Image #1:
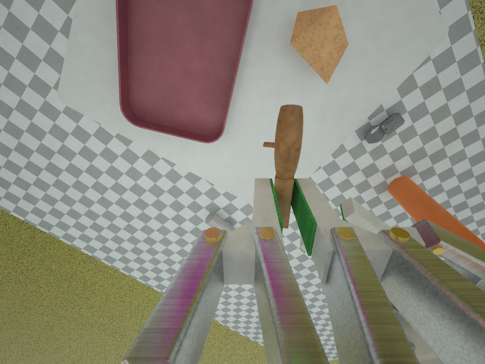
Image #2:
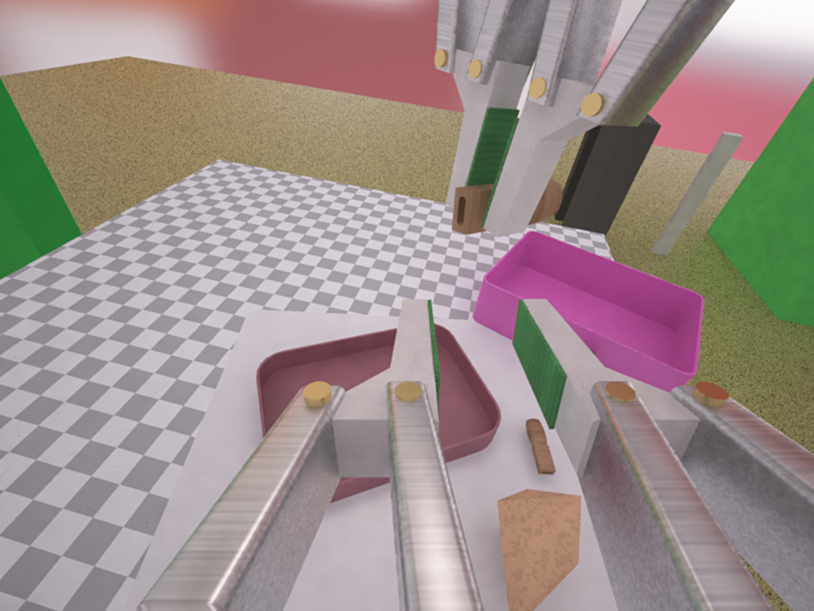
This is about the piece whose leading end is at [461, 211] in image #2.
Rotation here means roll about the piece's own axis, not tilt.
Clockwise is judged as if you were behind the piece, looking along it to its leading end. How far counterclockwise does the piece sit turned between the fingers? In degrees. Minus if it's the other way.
-14
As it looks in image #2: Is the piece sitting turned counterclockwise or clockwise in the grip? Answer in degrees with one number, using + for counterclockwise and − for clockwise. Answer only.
14
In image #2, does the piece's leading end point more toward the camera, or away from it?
Toward
